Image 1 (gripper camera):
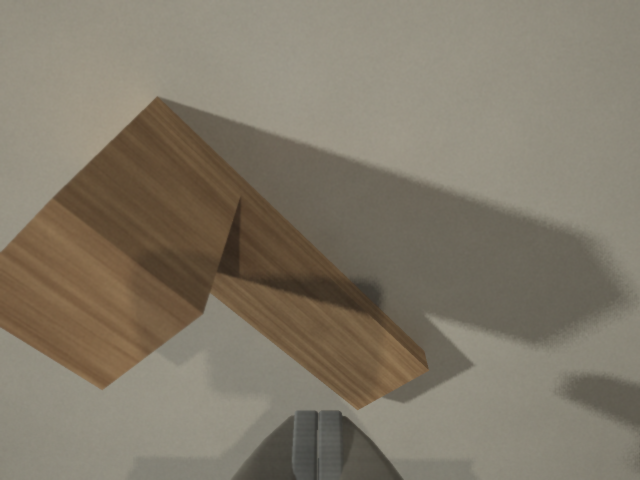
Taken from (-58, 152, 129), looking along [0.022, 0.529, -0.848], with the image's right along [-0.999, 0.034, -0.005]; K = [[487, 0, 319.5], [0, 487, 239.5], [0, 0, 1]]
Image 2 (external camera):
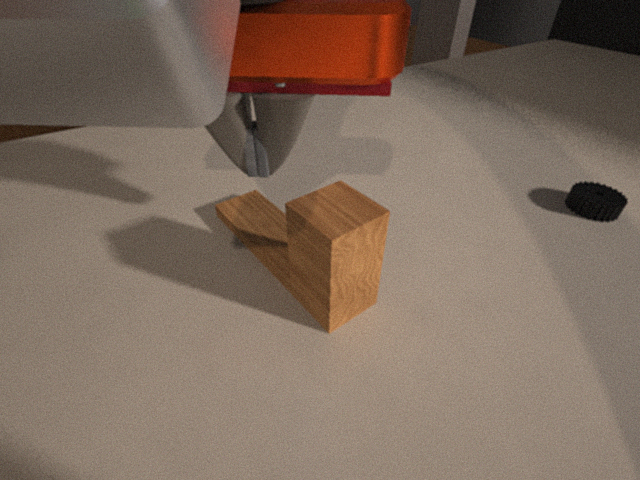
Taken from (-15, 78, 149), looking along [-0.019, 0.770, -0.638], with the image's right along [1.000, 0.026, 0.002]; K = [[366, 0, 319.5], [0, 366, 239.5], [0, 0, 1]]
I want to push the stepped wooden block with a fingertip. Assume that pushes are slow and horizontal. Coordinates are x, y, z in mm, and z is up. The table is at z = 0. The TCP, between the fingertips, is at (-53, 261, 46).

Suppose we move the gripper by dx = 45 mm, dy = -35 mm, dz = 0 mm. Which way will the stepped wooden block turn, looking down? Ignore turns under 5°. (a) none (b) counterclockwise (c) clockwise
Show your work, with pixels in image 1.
The push goes from (318, 425) to (113, 329).
In image 1, it goes mostly left.
The center of mass is at (199, 258). Projected to the push's height, it's at (176, 318).
The push's line passes below the center of mass.
Pushing left, below the center of mass, turns it clockwise.
Answer: c
